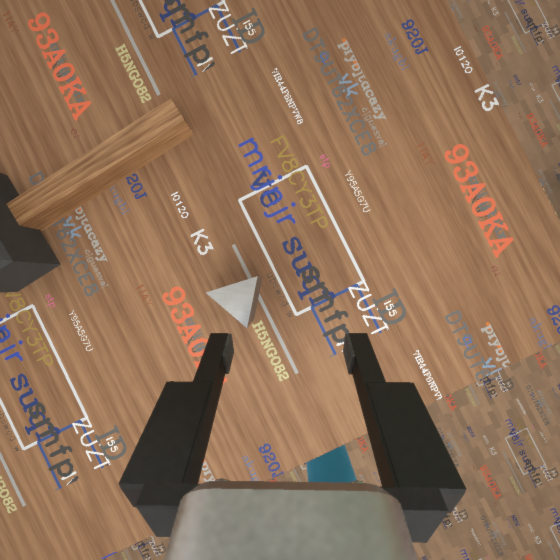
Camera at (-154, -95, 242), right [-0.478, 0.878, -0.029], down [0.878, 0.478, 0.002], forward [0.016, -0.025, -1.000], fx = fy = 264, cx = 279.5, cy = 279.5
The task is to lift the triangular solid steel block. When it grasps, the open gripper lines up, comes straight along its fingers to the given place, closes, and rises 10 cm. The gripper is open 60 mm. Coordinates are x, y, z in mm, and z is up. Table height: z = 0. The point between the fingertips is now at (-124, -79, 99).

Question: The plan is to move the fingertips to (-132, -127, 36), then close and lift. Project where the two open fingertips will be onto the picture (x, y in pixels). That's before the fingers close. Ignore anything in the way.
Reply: (200, 284) and (276, 284)

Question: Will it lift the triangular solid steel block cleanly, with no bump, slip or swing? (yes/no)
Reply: yes

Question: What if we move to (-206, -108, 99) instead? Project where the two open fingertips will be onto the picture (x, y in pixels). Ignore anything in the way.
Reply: (256, 184) and (367, 182)
